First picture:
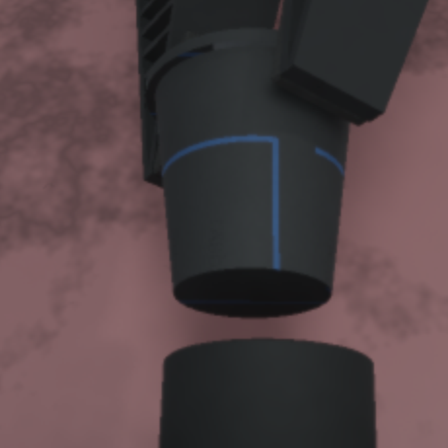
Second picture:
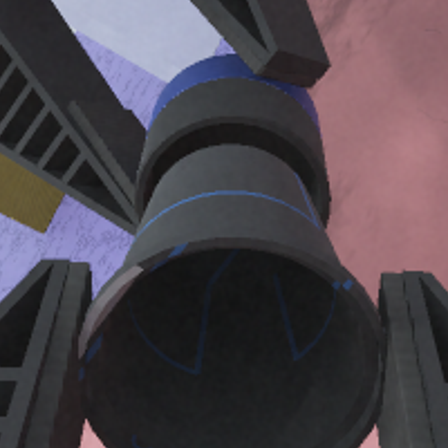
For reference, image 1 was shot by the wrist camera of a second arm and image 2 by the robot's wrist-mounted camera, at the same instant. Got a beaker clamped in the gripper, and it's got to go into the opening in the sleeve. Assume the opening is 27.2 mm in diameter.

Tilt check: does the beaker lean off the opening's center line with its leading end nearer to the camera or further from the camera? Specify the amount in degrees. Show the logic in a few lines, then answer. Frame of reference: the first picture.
Leading end at x=252, y=295
30 mm back along its center line: x=253, y=116
If it were straight, that would be at x=255, y=114
The difference has a component of 2.2 px further from the camera
At about 3.07 px/mm, that's 2.2 / 3.07 = 0.7 mm
Its rear end leans asin(0.7 / 30) = 1° that way, so its leading end points nearer to the camera
So: Nearer, 1°

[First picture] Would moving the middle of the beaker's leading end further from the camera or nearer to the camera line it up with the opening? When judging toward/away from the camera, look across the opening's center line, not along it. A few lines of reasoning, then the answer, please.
The first picture: leading end at x=252, y=295, opening at x=268, y=363
The second picture: leading end at x=230, y=218, opening at x=232, y=204
Let g be the gap along the axis, d the offset away from the first picture's camera, and s the offset to the right in the first picture
s ≈ -2.5 mm
In the first picture it looks 9.8 mm out along the axis: 0.98 g - 0.22 d = 9.8
In the second picture it looks -0.1 mm across the axis (right is positive): 0.84 d - 0.54 s = -0.1
Solving: g = 9.6 mm, d = -1.7 mm
So: Further

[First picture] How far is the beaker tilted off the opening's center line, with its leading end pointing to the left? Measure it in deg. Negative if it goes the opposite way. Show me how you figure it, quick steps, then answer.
Leading end at x=252, y=295
30 mm back along its center line: x=253, y=116
If it were straight, that would be at x=255, y=114
The difference has a component of 1.9 px to the left
At about 6.28 px/mm, that's 1.9 / 6.28 = 0.3 mm
Its rear end leans asin(0.3 / 30) = 1° that way, so its leading end points to the right
So: -1

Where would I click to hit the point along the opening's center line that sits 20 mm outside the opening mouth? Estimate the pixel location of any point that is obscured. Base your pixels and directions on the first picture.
x=269, y=233

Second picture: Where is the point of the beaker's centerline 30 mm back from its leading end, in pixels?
x=232, y=350

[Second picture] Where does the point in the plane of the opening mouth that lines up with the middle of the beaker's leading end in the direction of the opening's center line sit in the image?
x=231, y=186

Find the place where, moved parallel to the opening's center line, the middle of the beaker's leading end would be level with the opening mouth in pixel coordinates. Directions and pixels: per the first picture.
x=251, y=360

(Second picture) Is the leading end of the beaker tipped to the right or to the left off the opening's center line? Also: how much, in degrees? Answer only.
Left, 1°
